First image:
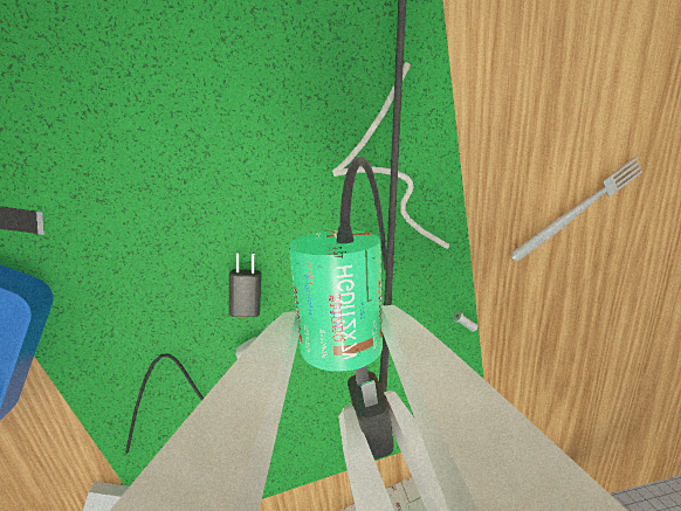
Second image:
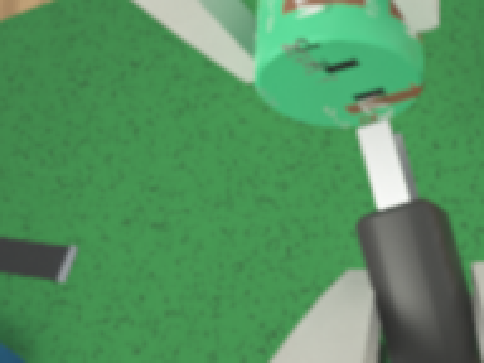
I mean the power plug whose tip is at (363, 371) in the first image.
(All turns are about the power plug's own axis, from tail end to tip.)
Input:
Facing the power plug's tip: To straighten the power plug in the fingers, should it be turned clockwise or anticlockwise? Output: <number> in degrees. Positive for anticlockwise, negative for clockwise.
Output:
+10
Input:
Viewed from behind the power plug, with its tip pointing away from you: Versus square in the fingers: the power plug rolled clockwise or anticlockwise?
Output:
anticlockwise
